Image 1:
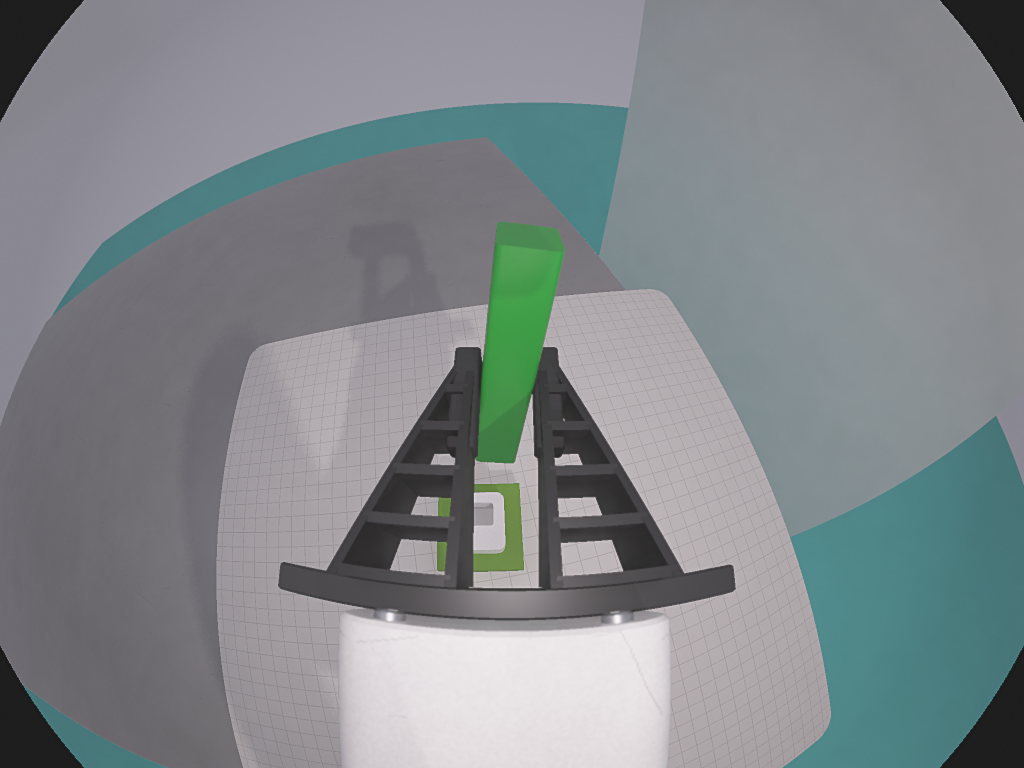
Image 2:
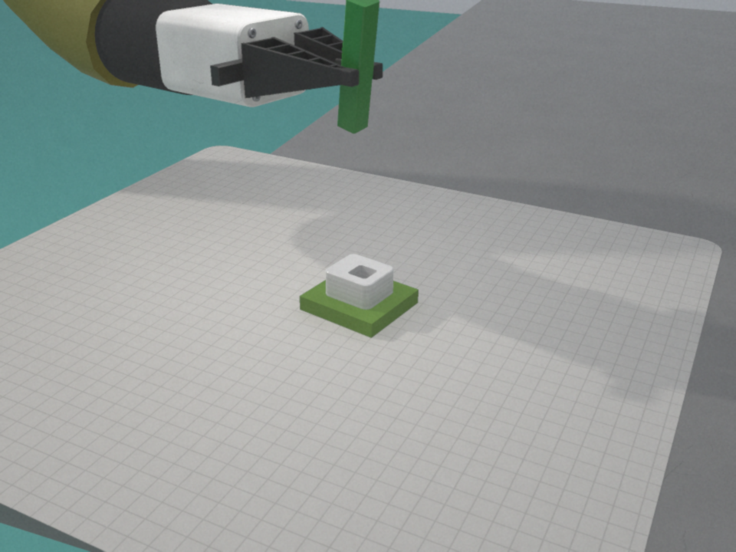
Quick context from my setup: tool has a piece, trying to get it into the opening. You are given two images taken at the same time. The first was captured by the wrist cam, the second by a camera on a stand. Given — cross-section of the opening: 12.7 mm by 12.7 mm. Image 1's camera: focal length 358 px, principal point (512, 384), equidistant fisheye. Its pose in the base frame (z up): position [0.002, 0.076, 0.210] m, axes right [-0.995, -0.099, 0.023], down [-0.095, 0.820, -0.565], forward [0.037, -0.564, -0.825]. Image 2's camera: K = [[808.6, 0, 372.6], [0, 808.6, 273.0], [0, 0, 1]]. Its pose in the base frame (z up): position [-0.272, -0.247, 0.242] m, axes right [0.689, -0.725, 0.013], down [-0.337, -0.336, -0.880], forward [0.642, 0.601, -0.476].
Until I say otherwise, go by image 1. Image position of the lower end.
(495, 446)

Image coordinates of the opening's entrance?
(481, 513)

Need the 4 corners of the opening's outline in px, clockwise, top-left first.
(469, 502), (493, 502), (493, 525), (469, 525)

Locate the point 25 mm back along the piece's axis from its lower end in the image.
(504, 388)

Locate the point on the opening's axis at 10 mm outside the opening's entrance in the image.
(480, 509)

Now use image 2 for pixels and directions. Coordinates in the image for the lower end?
(352, 125)

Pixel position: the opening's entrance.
(362, 271)

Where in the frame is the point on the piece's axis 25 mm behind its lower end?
(356, 80)

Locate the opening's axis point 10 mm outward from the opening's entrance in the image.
(362, 256)

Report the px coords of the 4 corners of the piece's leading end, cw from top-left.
(336, 125), (350, 117), (368, 126), (354, 134)

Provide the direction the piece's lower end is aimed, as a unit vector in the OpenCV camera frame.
[-0.09, 0.77, 0.63]

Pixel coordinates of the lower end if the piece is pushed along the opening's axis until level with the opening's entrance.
(352, 277)

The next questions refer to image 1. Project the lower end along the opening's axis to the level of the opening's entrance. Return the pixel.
(498, 514)

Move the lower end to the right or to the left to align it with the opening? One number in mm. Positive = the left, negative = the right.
9.1

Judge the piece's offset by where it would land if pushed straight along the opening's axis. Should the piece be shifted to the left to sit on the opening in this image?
Yes

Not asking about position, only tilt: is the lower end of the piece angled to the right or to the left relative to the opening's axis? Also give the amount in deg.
Left, 5.8°

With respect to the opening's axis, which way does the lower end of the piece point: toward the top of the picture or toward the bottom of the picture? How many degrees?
Down, 10.1°

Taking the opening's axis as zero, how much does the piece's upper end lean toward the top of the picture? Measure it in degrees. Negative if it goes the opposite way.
10.1

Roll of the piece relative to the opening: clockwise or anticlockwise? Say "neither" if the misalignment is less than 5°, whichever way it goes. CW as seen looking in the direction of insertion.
neither

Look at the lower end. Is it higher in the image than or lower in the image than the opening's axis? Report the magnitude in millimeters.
Lower, 0.1 mm

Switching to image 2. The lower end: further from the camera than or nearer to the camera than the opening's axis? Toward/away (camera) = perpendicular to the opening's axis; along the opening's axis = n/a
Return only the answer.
Nearer
